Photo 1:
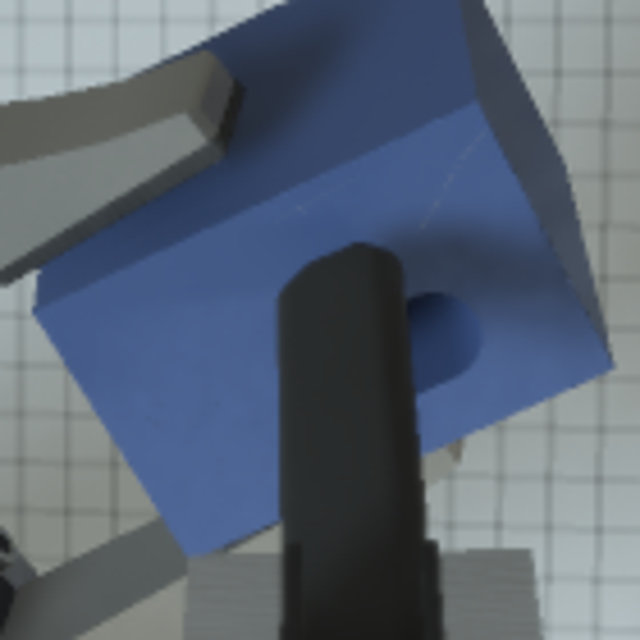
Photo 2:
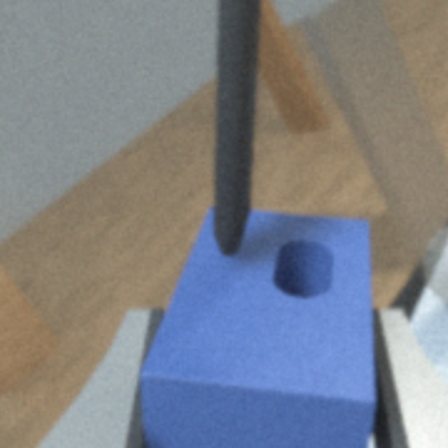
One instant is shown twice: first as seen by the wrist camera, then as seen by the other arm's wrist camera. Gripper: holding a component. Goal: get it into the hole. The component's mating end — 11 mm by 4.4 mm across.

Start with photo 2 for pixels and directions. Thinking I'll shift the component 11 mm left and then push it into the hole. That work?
Not yet. That move goes the wrong way. Shift the component 11 mm right. Then push it straight in.
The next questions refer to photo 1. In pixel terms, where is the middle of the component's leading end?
[338, 265]
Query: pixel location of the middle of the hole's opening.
[397, 354]
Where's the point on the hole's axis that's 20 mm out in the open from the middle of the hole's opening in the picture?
[408, 470]
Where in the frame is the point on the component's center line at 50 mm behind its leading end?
[357, 604]
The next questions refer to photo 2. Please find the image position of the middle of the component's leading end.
[231, 244]
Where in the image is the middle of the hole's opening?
[303, 267]
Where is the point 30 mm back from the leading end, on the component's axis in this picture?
[238, 53]
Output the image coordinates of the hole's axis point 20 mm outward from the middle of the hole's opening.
[311, 147]
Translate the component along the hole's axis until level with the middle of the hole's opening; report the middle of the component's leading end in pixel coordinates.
[231, 260]
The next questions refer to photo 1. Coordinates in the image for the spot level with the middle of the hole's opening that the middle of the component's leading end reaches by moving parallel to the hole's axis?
[337, 250]
